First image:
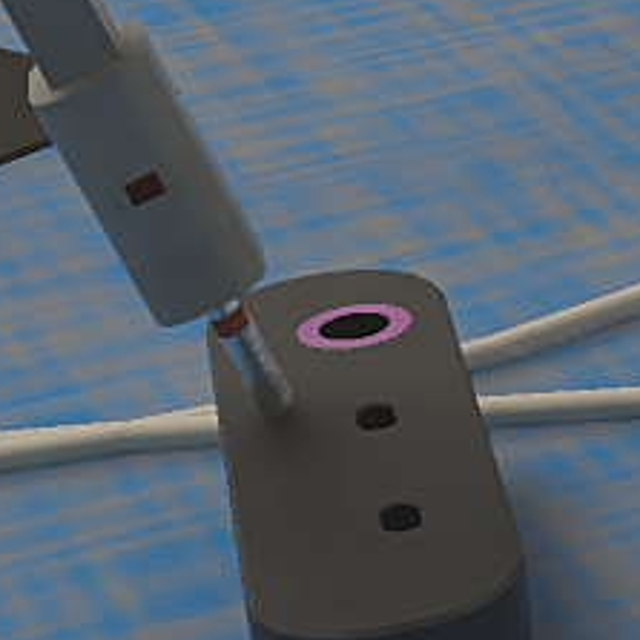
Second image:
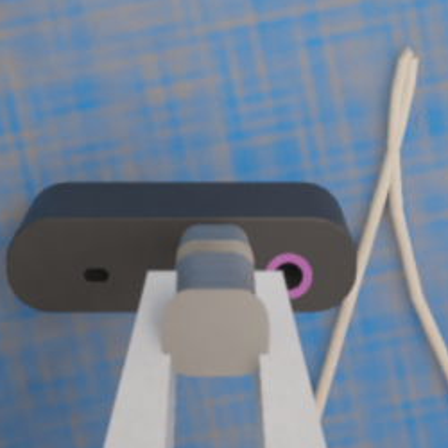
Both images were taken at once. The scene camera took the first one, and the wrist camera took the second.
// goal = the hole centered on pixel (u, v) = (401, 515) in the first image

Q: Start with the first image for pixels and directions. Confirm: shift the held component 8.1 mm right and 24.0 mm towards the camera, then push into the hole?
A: Not yet. Swing the held component's rear end 19° right, pivoting on its leading end. Then make that move, and slide it straight in.
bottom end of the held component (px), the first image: [277, 403]
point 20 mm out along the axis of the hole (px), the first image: [369, 272]
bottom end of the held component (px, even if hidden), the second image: [214, 242]
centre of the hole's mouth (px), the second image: [95, 276]
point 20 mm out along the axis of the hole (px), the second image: [78, 334]
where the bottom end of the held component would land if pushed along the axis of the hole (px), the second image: [214, 241]
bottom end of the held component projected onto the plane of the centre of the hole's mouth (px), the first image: [278, 410]
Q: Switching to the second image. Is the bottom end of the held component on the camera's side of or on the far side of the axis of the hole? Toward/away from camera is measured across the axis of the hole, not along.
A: camera's side
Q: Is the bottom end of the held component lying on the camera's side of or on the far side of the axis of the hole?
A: camera's side
